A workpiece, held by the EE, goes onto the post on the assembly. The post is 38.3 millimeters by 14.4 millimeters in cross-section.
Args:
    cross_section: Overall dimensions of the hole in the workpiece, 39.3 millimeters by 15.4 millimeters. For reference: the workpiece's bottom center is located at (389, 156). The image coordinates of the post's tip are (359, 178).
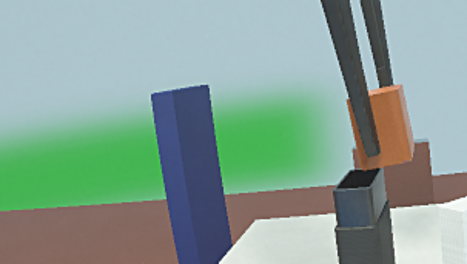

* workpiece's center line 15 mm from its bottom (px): (381, 117)
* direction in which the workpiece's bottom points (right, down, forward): [0.21, 0.97, 0.12]
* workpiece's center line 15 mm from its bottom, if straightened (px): (385, 116)
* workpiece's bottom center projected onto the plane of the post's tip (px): (391, 176)
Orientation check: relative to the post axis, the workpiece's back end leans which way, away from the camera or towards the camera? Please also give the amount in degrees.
1 degree away
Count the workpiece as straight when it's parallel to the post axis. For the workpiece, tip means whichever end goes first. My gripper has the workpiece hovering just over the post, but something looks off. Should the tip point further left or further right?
Further left.
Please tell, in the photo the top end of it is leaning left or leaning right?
left
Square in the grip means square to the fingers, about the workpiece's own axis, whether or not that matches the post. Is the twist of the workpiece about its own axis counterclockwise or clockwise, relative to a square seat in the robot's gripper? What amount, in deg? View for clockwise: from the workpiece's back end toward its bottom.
5 degrees counterclockwise
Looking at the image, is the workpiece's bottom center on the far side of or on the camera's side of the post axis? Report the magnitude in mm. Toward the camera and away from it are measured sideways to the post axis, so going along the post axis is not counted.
Unclear from this view: somewhere between 10 mm to the camera's side and 3 mm to the far side. I'd look again from closer, or from another side.
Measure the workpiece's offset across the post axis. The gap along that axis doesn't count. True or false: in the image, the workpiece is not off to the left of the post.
True
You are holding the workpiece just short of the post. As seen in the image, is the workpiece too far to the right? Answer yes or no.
Yes
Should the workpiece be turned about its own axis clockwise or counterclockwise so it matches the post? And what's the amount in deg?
3 degrees clockwise
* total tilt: 6 degrees
